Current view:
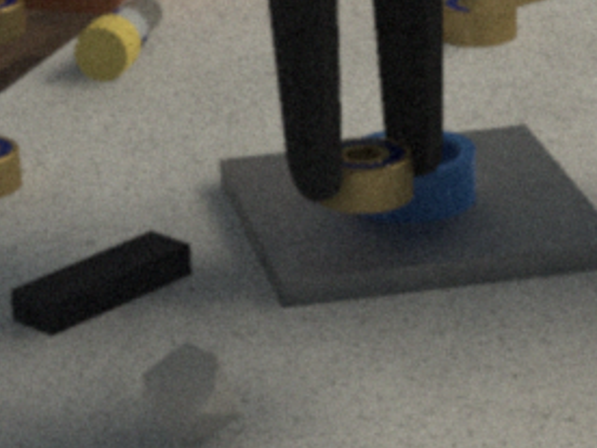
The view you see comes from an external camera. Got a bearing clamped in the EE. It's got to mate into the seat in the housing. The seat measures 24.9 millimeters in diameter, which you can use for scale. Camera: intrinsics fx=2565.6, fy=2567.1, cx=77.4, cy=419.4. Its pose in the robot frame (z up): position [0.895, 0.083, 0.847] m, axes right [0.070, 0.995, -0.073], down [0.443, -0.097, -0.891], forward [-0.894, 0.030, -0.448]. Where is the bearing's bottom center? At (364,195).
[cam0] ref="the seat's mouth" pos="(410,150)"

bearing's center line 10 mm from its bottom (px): (363,158)
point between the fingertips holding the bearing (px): (366,185)
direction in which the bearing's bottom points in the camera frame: [0.07, 0.89, 0.45]
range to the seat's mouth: 68.8 cm
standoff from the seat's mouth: 0.6 mm
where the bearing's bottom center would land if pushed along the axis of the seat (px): (364,197)
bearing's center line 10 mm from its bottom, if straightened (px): (363,158)
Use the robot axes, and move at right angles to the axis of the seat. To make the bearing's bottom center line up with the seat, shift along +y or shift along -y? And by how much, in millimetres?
17.2 mm +y
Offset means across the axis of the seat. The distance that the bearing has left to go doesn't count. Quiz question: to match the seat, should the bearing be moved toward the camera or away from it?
Away from it
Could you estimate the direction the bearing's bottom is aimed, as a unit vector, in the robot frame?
[0.00, 0.00, -1.00]
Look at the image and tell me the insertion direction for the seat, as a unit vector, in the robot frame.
[0.00, 0.00, -1.00]
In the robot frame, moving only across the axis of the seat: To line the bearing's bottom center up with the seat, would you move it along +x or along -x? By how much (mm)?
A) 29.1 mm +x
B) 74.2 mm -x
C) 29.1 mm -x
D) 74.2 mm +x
C
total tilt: 0°
